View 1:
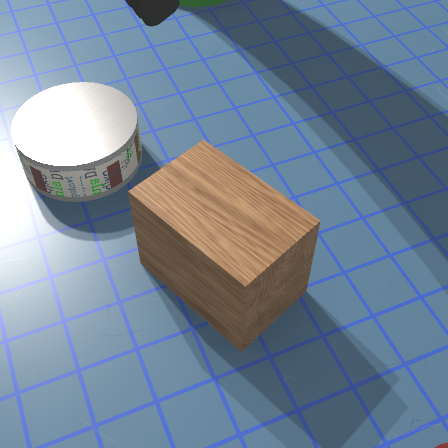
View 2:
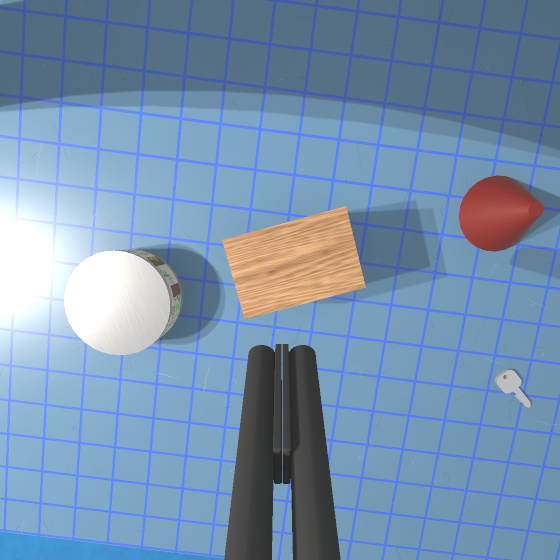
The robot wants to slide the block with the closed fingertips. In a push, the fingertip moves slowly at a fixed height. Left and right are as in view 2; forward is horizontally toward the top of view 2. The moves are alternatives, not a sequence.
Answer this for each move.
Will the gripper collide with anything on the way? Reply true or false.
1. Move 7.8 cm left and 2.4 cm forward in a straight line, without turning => false
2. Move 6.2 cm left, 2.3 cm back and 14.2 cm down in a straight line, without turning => false
